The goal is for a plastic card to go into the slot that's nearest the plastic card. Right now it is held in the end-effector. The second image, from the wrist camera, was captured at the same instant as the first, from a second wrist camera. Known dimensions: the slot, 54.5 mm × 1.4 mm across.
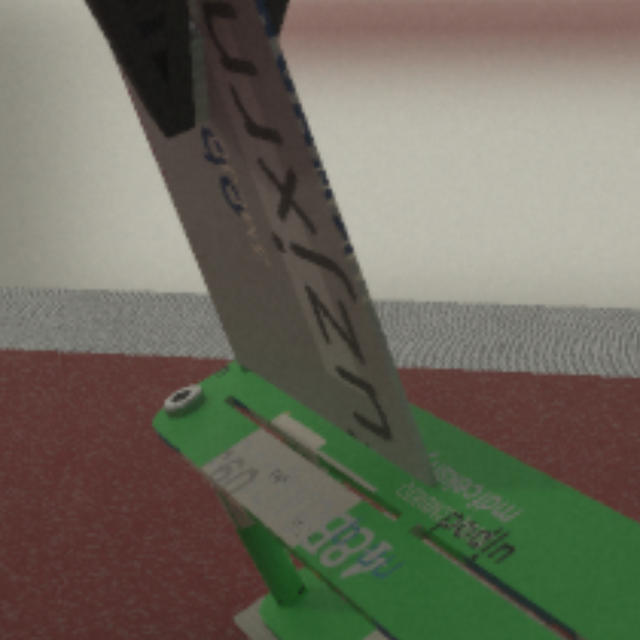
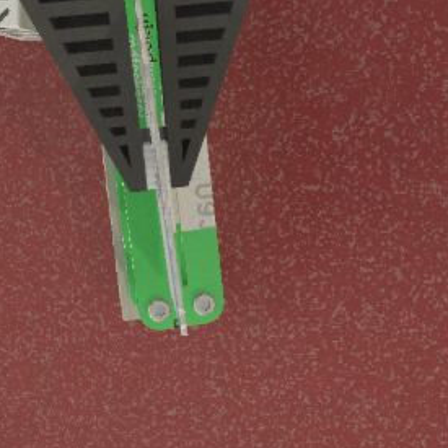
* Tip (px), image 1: x=324, y=416
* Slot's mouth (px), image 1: x=300, y=449
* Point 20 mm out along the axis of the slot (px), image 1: x=227, y=311
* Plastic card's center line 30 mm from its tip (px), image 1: x=240, y=196
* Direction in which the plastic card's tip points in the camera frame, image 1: [0.33, 0.88, 0.34]
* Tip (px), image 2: x=157, y=188
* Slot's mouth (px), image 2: x=173, y=186
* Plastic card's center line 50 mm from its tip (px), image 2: x=159, y=178
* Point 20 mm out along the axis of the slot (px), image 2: x=184, y=187
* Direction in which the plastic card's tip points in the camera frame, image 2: [-0.08, -0.04, 1.00]
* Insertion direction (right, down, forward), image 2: [-0.18, -0.09, 0.98]
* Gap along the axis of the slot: 1.9 mm
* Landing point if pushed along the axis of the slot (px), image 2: x=156, y=188
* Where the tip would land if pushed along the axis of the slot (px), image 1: x=331, y=428
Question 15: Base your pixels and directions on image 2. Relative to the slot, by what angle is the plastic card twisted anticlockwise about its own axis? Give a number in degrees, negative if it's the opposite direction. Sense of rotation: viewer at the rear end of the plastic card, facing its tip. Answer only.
1.4
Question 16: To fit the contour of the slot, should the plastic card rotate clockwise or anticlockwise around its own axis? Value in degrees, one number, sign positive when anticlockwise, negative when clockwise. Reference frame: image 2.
-1.4
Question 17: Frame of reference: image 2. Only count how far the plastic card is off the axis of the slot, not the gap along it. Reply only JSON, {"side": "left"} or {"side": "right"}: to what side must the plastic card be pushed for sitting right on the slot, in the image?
{"side": "right"}
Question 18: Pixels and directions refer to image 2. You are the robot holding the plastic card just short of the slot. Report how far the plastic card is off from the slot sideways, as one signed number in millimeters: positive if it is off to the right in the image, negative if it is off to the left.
-4.5 mm
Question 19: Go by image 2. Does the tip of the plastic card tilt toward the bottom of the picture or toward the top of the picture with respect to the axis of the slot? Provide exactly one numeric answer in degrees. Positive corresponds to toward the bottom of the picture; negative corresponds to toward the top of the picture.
2.9
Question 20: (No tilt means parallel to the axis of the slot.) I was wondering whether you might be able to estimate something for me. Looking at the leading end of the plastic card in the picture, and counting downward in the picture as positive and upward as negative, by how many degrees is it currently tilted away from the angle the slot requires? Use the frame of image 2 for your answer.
+2.9°
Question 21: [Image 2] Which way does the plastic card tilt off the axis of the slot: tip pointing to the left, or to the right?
Right
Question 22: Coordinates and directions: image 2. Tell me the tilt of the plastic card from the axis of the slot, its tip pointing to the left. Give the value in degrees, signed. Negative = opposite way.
-5.5
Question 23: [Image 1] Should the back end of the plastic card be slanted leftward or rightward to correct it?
It should be slanted leftward.
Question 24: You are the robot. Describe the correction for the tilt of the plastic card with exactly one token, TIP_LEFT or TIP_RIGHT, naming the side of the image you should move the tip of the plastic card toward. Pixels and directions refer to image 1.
TIP_RIGHT
